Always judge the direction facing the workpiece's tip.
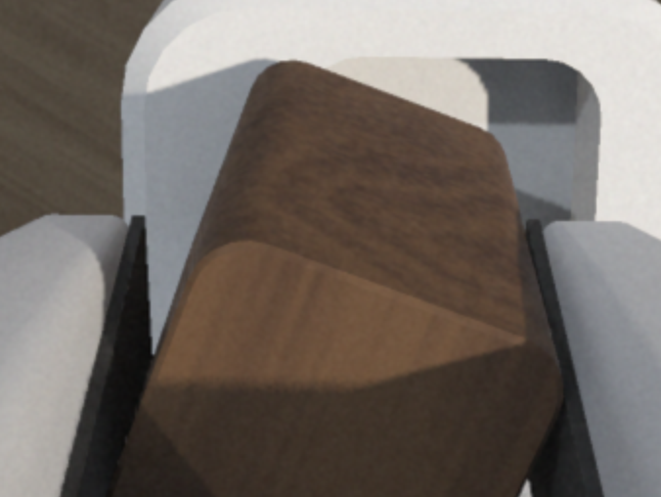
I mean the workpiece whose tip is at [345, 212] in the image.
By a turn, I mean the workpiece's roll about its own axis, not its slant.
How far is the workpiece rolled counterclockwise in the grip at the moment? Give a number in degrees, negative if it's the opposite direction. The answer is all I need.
20
